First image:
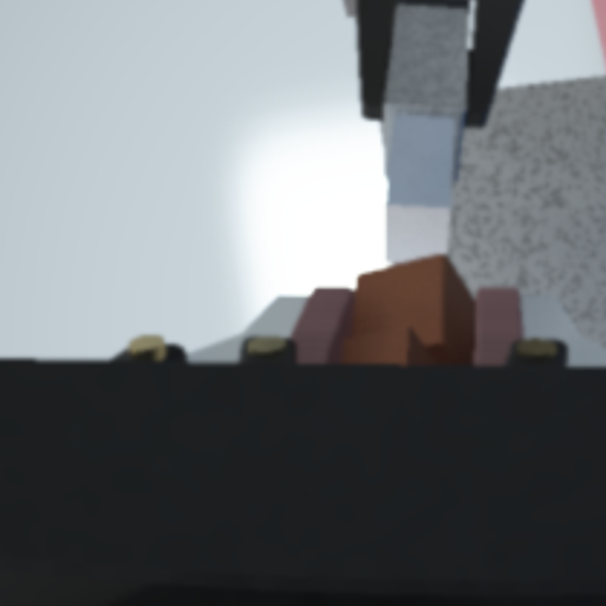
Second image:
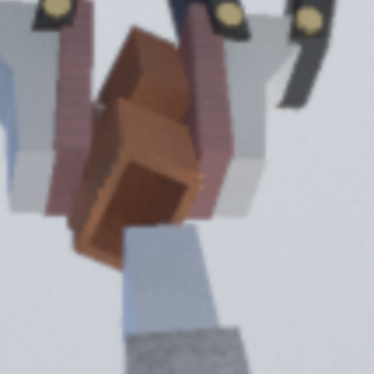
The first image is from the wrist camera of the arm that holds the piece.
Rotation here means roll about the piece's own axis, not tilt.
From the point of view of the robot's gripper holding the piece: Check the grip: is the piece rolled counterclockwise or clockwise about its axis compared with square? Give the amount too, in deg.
Counterclockwise, 21°

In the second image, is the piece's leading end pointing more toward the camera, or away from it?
Toward

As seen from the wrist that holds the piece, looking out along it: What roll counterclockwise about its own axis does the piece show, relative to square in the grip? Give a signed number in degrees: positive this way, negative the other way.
21
